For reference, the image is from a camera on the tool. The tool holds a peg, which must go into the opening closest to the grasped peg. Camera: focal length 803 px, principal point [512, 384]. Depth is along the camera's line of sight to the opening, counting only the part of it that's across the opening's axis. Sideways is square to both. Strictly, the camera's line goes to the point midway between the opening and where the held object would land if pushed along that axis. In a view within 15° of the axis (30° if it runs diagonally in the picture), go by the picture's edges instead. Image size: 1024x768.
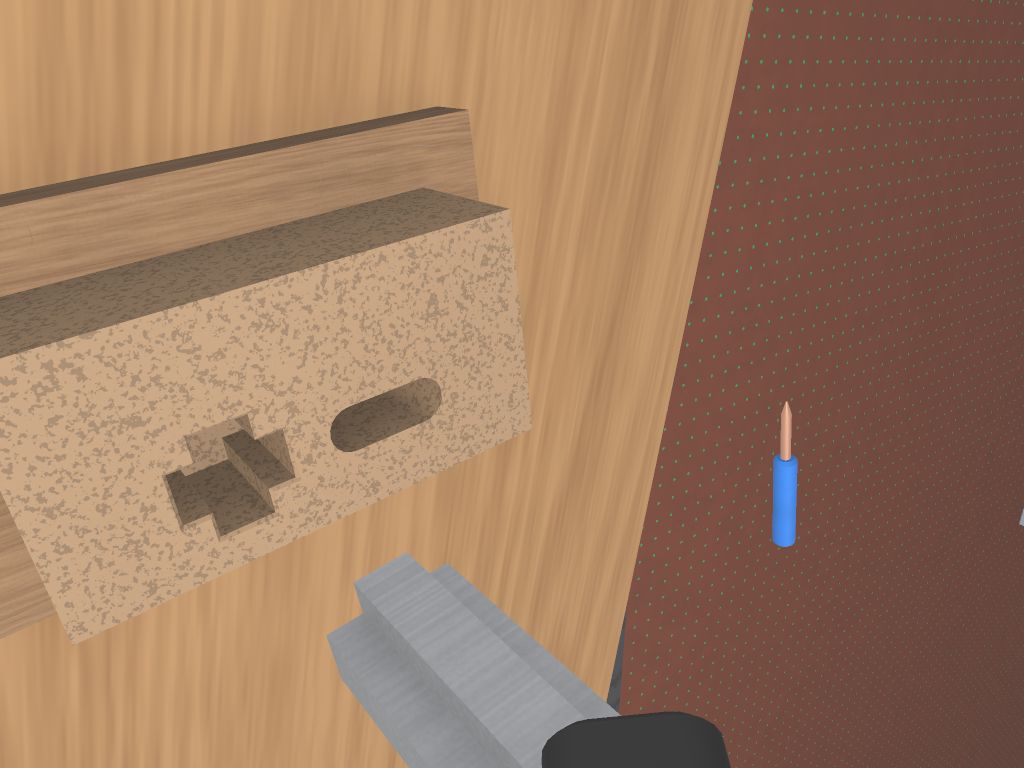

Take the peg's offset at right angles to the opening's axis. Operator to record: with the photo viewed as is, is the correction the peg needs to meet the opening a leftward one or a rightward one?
Leftward
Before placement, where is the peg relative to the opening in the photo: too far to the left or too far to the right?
It's too far to the right.
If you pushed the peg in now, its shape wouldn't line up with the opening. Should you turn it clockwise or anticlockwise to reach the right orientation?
Turn it clockwise.
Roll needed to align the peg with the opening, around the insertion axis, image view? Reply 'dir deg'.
cw 3
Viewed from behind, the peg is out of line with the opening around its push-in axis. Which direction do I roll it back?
Clockwise
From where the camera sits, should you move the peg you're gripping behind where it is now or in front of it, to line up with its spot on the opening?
In front
